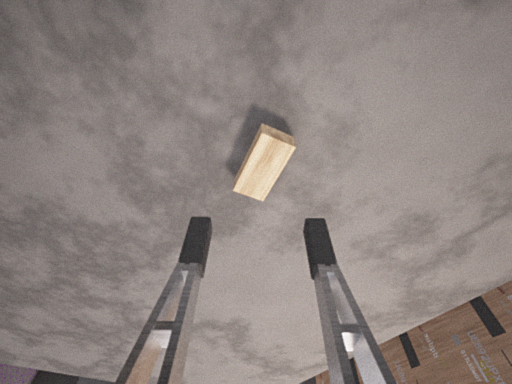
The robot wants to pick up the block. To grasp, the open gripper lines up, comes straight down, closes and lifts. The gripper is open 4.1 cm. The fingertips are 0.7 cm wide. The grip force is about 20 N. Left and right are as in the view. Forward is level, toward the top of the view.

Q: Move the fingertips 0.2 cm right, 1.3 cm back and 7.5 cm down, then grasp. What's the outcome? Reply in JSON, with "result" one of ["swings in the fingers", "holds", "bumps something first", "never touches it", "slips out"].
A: {"result": "holds"}

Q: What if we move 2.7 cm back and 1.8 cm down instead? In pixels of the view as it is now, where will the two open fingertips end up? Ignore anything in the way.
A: (221, 234) and (294, 235)

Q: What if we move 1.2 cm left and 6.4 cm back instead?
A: (202, 298) and (271, 299)
